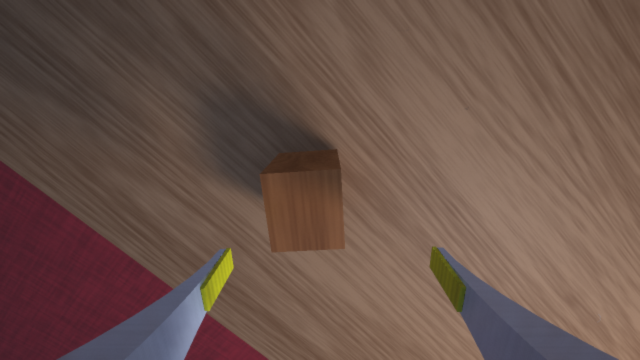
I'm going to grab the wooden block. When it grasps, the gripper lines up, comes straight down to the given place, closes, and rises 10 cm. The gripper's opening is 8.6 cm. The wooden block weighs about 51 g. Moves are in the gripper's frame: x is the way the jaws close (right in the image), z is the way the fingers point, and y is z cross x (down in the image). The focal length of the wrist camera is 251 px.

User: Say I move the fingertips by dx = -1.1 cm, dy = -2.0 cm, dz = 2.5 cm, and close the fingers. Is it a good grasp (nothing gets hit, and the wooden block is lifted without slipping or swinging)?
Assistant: Yes

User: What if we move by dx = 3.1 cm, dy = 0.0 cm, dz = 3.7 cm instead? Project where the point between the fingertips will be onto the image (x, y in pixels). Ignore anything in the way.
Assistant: (384, 218)

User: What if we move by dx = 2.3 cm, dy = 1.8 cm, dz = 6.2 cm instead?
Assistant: (363, 225)
